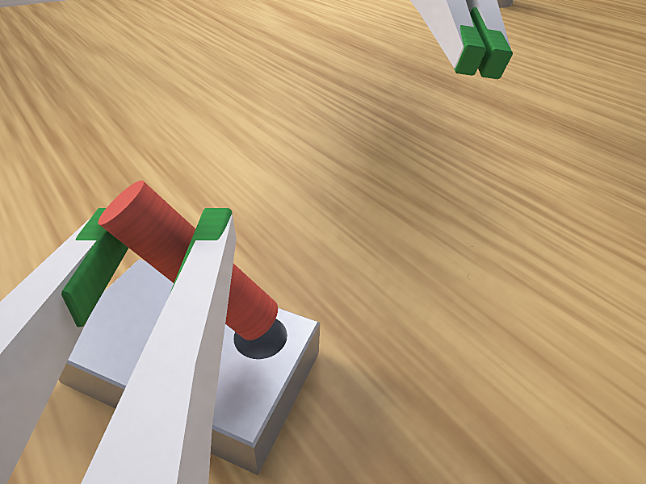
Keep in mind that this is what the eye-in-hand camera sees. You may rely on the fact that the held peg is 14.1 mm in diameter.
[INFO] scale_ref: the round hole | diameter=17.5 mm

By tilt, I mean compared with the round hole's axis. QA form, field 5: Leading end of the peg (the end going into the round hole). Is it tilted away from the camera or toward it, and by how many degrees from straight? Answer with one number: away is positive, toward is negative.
-7.6°
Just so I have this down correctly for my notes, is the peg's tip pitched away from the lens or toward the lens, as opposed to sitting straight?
Toward
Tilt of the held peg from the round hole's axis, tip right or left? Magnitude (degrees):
Right, 34.8°
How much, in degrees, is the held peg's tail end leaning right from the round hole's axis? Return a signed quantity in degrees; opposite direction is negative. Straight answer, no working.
-34.8
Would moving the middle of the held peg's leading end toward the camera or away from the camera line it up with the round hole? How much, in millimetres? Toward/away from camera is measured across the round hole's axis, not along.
Away, 5.1 mm
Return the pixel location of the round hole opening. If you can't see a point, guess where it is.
(260,336)
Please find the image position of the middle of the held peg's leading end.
(259,319)
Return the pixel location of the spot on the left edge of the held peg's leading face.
(240,331)
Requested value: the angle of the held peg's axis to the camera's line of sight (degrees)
55.7°
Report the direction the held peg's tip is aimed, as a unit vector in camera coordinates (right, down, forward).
[0.55, 0.63, 0.55]
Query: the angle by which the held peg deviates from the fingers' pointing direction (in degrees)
86.7°
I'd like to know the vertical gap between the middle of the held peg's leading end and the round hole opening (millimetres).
15.1 mm
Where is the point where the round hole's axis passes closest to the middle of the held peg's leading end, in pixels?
(257,306)
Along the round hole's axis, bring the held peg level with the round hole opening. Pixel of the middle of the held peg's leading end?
(261,349)
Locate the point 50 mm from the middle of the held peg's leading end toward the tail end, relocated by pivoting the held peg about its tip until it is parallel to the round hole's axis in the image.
(245,176)
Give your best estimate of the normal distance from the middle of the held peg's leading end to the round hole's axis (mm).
5.1 mm
